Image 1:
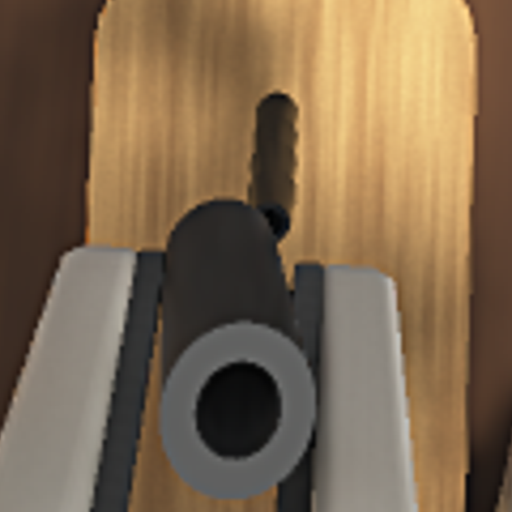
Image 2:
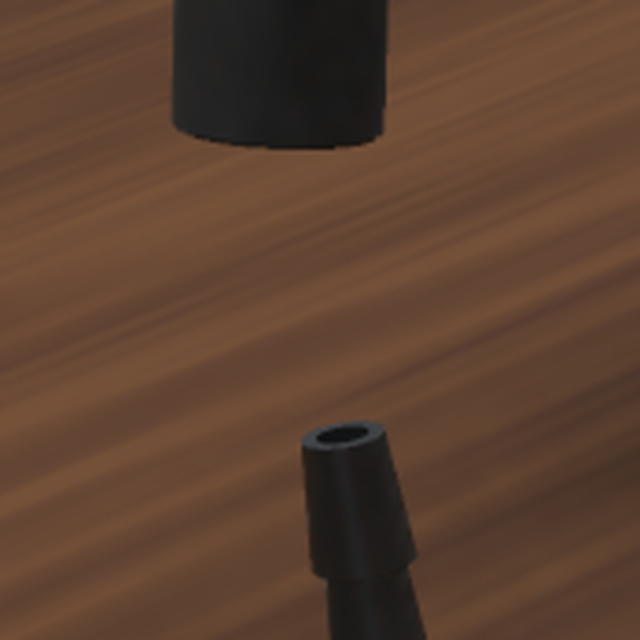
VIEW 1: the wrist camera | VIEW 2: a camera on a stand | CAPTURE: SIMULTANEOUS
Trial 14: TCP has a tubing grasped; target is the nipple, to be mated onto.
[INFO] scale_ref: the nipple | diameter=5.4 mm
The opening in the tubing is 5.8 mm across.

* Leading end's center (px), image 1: (220, 260)
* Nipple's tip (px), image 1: (270, 223)
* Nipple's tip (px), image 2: (342, 435)
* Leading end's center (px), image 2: (277, 131)
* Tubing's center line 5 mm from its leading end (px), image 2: (280, 29)
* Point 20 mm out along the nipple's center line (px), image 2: (274, 38)
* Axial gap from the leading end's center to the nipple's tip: 14.2 mm
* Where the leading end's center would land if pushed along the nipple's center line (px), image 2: (324, 406)
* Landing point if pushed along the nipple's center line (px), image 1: (230, 189)

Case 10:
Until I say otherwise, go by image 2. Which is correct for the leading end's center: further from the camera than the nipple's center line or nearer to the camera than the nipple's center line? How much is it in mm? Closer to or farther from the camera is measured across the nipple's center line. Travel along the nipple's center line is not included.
Further, 5.3 mm

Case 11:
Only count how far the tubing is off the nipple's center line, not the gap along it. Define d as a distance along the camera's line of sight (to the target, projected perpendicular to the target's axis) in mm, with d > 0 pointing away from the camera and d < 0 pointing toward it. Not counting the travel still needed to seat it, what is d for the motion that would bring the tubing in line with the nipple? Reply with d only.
-5.3

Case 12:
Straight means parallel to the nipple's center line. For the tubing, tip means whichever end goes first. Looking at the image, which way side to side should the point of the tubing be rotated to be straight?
Right

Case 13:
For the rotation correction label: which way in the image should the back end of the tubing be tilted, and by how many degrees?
Left, 11.2°

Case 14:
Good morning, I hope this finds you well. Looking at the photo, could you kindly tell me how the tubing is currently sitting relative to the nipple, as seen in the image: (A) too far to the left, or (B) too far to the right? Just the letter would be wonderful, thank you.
A

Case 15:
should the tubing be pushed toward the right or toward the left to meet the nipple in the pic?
toward the right

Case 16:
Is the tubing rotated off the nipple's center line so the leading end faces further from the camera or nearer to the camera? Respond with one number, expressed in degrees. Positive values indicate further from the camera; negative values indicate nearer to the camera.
-3.2

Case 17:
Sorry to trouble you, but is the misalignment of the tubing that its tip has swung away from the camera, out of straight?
No

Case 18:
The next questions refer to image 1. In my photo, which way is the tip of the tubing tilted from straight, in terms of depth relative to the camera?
Away from the camera

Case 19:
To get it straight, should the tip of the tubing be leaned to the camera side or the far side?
Lean it 10.5° to the camera side.
